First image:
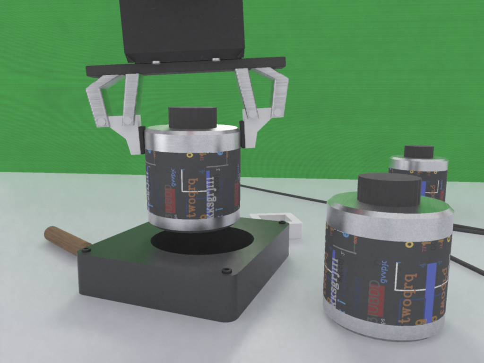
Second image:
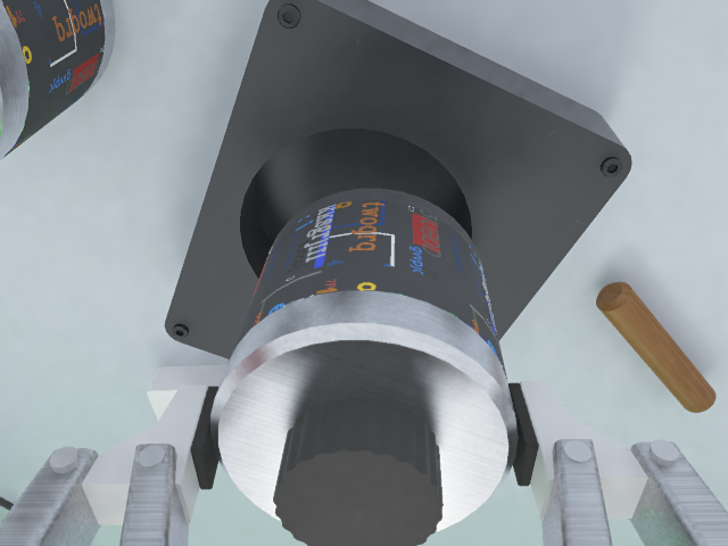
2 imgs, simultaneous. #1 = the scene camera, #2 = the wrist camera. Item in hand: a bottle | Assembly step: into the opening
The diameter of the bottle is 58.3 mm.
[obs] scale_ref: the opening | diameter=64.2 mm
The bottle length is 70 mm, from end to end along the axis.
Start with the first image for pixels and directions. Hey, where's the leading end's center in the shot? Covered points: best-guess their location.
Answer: (194, 219)
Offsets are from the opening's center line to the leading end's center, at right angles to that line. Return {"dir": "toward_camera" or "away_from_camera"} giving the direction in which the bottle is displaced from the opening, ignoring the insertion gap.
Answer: {"dir": "away_from_camera"}
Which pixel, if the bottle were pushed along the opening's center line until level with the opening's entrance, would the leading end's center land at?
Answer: (194, 234)
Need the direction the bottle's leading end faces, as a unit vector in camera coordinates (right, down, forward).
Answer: [-0.01, 0.98, 0.21]
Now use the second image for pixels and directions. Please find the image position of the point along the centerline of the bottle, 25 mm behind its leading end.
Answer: (369, 342)
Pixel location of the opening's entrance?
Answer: (355, 238)
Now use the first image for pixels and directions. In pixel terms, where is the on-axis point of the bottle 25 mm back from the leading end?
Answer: (193, 180)
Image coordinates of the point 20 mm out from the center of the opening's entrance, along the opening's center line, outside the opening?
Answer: (202, 206)
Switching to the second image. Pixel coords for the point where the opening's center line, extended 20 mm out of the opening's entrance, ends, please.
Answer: (349, 281)
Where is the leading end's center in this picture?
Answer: (373, 284)
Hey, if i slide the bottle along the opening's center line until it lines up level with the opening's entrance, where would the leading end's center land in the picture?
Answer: (375, 263)
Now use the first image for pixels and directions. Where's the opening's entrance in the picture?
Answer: (202, 238)
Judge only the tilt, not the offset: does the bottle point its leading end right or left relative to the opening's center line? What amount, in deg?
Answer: 0 degrees
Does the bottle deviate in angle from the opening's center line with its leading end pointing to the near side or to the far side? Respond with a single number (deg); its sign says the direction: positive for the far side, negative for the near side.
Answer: 3
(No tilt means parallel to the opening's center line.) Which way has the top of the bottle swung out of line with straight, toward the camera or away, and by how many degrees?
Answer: Toward the camera, 3°
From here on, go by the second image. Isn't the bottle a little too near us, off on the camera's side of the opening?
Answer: No
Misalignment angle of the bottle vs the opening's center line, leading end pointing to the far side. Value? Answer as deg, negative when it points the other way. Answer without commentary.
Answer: 3
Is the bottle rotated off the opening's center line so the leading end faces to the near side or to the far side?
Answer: far side
